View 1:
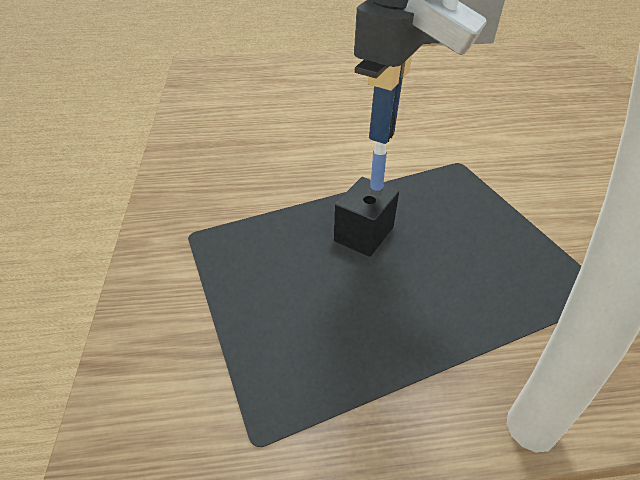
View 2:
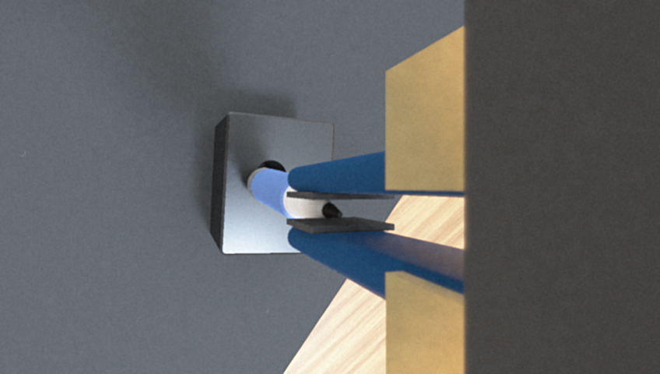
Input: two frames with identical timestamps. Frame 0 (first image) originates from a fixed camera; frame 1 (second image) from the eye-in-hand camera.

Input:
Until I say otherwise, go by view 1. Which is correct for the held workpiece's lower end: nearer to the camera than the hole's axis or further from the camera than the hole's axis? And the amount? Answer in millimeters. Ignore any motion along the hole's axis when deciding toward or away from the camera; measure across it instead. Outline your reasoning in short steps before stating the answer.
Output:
View 1: leading end at (375, 193), hole at (369, 199)
View 2: leading end at (263, 184), hole at (271, 176)
Let g be the gap along the axis, d the offset away from view 1's camera, and s the offset to the right in view 1
s ≈ 7.3 mm
In view 1 it looks 9.7 mm out along the axis: 0.78 g + 0.62 d = 9.7
In view 2 it looks 4.4 mm across the axis (down is positive): 0.9 d + 0.44 s = 4.4
Solving: g = 11.4 mm, d = 1.3 mm
Answer: 1.3 mm further
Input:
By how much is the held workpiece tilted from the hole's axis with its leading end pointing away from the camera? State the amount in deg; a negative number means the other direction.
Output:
-4
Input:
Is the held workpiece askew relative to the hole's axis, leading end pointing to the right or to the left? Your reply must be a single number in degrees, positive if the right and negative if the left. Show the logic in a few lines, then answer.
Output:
Leading end at (375, 193)
50 mm back along its center line: (379, 158)
If it were straight, that would be at (379, 160)
The difference has a component of 0.6 px to the left
At about 0.82 px/mm, that's 0.6 / 0.82 = 0.7 mm
Its tail end leans asin(0.7 / 50) = 1° that way, so its leading end points to the right
Answer: +1
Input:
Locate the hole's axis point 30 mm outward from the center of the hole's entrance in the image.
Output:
(371, 181)
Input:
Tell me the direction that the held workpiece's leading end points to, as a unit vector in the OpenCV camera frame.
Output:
[0.00, 0.77, 0.64]
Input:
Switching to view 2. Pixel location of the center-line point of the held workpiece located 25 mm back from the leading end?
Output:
(277, 189)
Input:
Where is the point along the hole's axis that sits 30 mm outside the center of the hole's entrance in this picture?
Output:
(285, 177)
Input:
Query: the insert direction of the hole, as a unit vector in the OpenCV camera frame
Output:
[-0.35, -0.04, 0.94]
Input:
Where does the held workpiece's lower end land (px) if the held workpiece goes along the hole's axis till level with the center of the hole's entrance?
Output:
(259, 183)
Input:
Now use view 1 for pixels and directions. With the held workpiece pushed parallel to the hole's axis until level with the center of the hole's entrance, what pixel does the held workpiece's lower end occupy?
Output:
(375, 199)
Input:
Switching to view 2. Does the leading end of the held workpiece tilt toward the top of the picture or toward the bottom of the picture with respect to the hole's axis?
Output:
Up
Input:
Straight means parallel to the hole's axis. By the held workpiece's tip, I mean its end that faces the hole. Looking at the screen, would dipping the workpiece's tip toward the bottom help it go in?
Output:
Yes
